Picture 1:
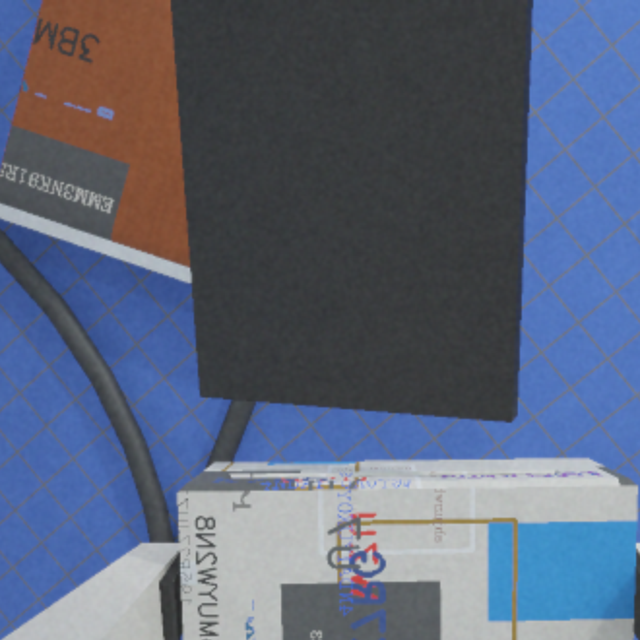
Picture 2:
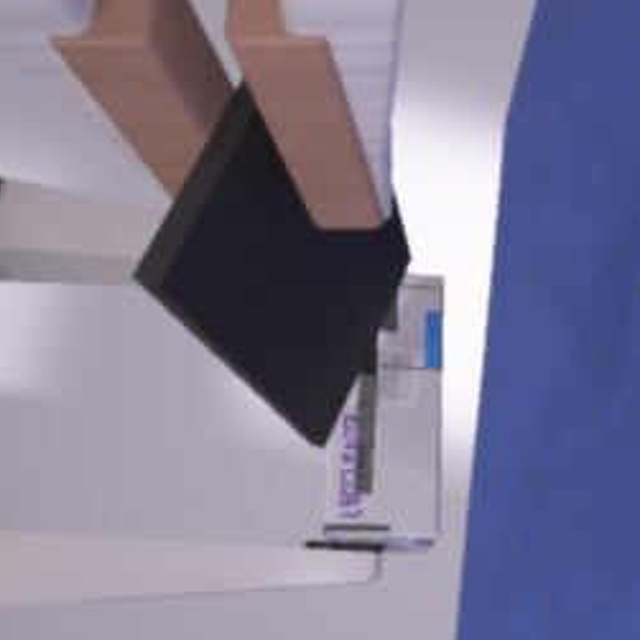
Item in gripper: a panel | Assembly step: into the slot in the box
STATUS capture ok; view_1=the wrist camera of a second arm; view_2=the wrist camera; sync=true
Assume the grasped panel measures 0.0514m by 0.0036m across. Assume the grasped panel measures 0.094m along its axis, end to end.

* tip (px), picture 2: [363, 348]
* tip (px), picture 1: [351, 406]
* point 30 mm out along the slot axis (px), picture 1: [393, 281]
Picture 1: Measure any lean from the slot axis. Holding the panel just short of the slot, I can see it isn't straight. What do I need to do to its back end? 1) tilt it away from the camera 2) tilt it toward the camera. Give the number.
1
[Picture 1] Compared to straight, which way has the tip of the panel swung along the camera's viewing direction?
Away from the camera
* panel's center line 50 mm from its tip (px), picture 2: [315, 256]
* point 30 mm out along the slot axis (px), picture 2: [370, 350]
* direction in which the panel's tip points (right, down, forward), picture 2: [0.00, 0.26, 0.97]
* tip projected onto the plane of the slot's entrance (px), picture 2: [362, 362]
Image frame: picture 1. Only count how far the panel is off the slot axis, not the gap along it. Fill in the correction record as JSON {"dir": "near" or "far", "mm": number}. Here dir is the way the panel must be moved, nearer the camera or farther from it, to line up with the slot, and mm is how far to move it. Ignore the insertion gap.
{"dir": "far", "mm": 1.8}
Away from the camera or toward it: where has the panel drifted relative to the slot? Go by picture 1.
Toward it
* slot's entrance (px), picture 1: [394, 474]
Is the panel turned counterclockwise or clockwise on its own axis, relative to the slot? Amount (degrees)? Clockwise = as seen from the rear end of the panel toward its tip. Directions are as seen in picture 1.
clockwise, 21.7 degrees
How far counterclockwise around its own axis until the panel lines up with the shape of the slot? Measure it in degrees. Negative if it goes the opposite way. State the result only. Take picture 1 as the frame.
21.7
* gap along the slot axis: 10.8 mm
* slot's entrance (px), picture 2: [368, 388]
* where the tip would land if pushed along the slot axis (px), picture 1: [352, 476]
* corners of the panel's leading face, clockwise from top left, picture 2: [399, 253], [413, 258], [324, 450], [309, 444]
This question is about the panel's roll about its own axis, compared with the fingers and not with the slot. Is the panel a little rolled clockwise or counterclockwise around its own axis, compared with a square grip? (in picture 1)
clockwise
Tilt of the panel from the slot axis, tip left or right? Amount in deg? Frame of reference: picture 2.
right, 10.2 degrees
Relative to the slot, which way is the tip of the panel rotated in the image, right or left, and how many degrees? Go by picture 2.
Right, 10.2 degrees
